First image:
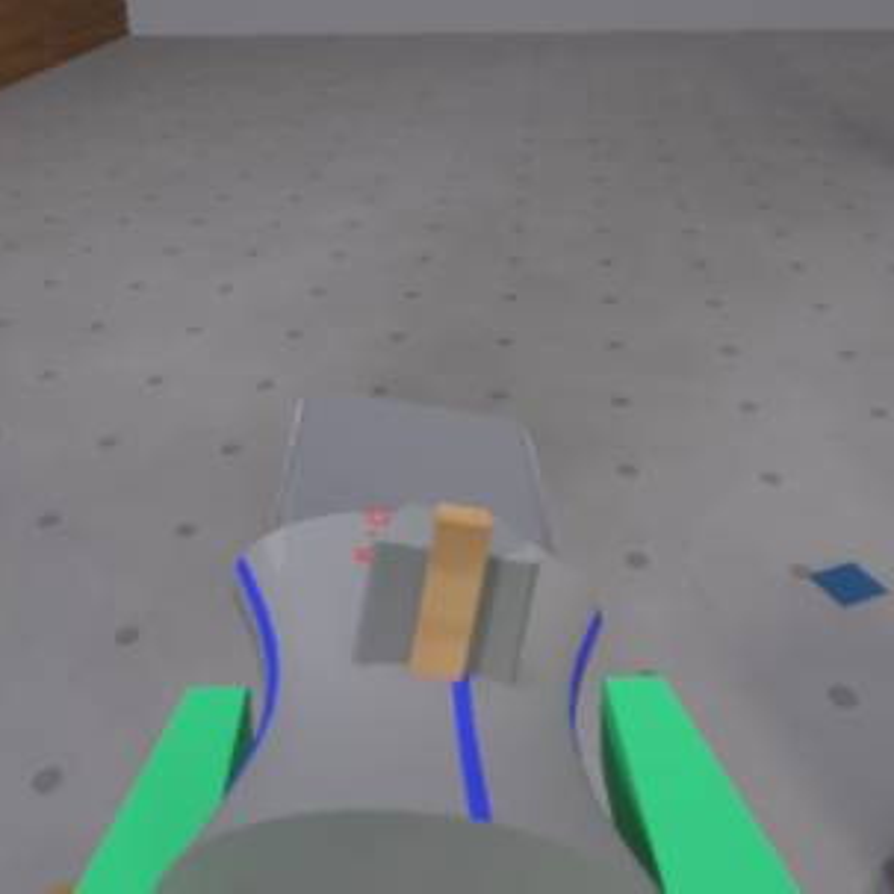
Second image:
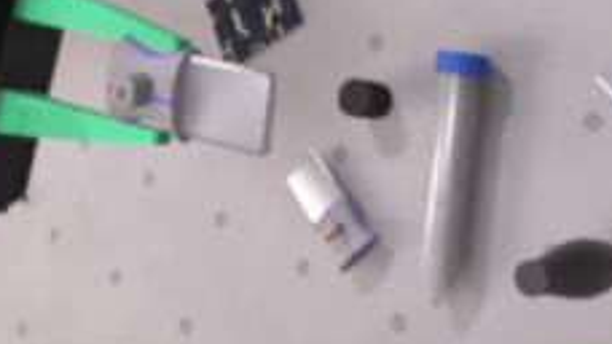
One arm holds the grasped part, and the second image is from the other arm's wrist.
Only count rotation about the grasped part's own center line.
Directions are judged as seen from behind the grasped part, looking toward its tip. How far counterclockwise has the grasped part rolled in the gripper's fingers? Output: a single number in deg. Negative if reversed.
-11
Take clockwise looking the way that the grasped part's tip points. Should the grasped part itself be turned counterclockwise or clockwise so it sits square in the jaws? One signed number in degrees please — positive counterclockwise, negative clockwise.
11
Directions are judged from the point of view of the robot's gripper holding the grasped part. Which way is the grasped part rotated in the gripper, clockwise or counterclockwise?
clockwise
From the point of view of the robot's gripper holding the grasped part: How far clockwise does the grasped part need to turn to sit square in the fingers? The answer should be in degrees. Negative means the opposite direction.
-11
